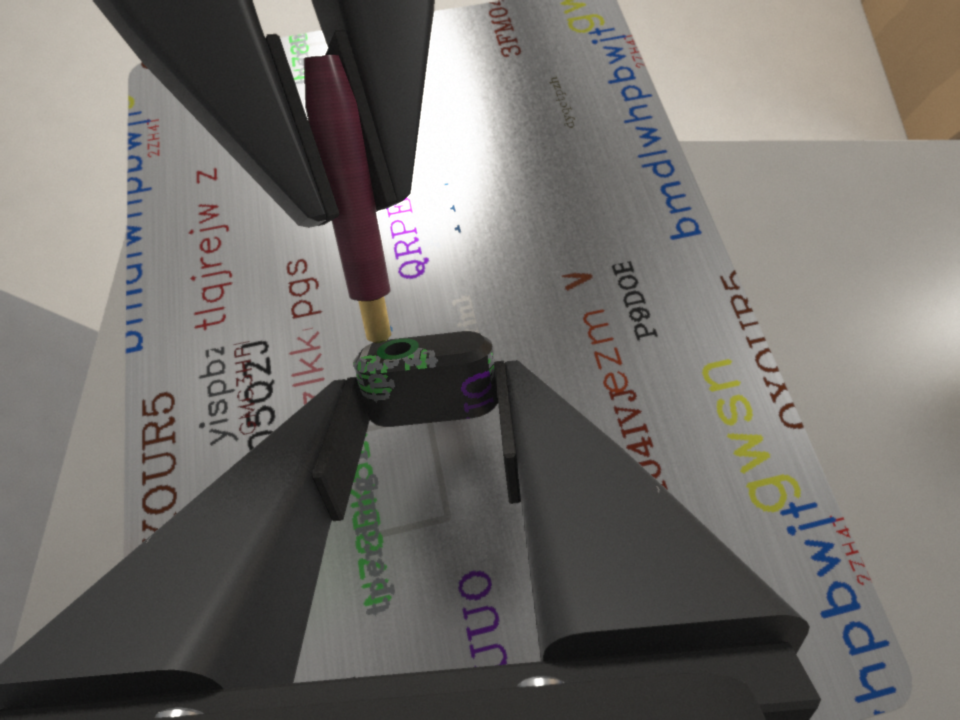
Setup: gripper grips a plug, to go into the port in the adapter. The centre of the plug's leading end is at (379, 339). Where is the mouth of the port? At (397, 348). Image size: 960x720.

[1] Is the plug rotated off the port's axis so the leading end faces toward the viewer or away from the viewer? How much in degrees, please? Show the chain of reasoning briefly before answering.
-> If it were straight, the plug would be seen about 64° from end-on
It's seen about 65° from end-on
Its rear end leans 65 - 64 = 1° away from the viewer, so its leading end points toward the viewer
Final answer: 1 degree toward
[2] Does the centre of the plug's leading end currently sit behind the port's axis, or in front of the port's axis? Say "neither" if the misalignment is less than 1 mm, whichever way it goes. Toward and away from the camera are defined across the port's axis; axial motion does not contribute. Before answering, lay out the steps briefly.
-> Leading end at (379, 339), port at (397, 348)
Gap along the axis ≈ 1.5 mm
Pushed straight in, it lands at (381, 345)
Its miss has a component of 7.3 px away from the viewer
Scale that way ≈ 2.06 px/mm
Offset = 7.3 / 2.06 = 3.5 mm
Final answer: Behind
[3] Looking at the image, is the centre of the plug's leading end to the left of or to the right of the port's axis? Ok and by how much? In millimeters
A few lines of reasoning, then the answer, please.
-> Leading end at (379, 339), port at (397, 348)
Gap along the axis ≈ 1.5 mm
Pushed straight in, it lands at (381, 345)
Its miss has a component of 15.3 px to the left
Scale that way ≈ 4.6 px/mm
Offset = 15.3 / 4.6 = 3.3 mm
Final answer: 3.3 mm left
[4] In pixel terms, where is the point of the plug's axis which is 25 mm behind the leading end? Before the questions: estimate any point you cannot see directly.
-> (356, 226)
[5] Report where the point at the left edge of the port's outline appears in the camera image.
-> (384, 351)
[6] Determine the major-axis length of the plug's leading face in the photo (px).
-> 18
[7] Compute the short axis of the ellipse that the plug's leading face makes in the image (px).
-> 7
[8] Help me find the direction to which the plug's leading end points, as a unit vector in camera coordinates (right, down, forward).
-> [0.07, 0.87, 0.49]
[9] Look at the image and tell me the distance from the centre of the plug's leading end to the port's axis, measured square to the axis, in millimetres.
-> 4.9
